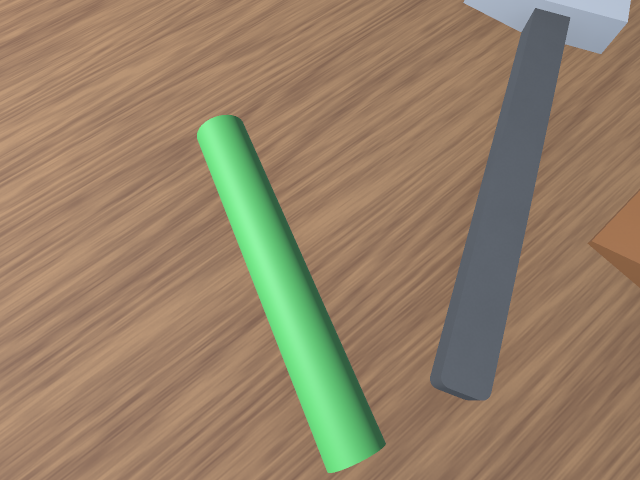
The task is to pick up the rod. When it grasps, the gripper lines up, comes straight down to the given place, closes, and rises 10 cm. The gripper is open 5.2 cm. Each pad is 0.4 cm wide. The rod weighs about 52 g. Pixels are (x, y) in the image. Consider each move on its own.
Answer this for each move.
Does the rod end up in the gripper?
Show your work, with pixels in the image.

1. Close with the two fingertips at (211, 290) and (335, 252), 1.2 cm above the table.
Way in: clear.
The fingers overlap it by 1.1 cm from their tips.
Width at the pads: 2.2 cm
Once gripped, the pads press on it about 5° from head-on.
Weight: about 52 g
Center of mass: (279, 271), 0.1 cm horizontally from the middle of where it's gripped
The pads can hold that.
Answer: Yes.

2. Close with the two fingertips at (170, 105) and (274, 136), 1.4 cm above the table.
Way in: clear.
The fingers overlap it by 0.8 cm from their tips.
They only catch its edge, so the first finger pushes it aside.
Answer: No.

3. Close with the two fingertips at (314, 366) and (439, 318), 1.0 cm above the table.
Way in: a finger hits the rod at (312, 359).
Answer: No.

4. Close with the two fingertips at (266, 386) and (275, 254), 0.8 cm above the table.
Way in: a finger hits the rod at (267, 240).
Answer: No.

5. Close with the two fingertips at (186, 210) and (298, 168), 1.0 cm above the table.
Way in: clear.
The fingers overlap it by 1.2 cm from their tips.
Width at the pads: 2.2 cm
Once gripped, the pads press on it head-on.
Weight: about 52 g
Center of mass: (279, 271), 4.2 cm horizontally from the middle of where it's gripped
The pads can hold that.
Answer: Yes.

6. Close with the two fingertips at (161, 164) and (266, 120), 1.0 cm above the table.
Way in: clear.
The fingers overlap it by 1.2 cm from their tips.
Width at the pads: 2.2 cm
Once gripped, the pads press on it head-on.
Weight: about 52 g
Center of mass: (279, 271), 7.0 cm horizontally from the middle of where it's gripped
The pads can hold that.
Answer: Yes.

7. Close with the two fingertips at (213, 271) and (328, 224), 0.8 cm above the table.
Way in: clear.
The fingers overlap it by 1.4 cm from their tips.
Width at the pads: 2.1 cm
Once gripped, the pads press on it head-on.
Weight: about 52 g
Center of mass: (279, 271), 1.2 cm horizontally from the middle of where it's gripped
The pads can hold that.
Answer: Yes.

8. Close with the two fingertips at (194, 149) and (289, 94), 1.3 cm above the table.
Way in: clear.
The fingers overlap it by 1.0 cm from their tips.
They meet a corner or a slope.
That's too steep for friction to hold.
Answer: No.
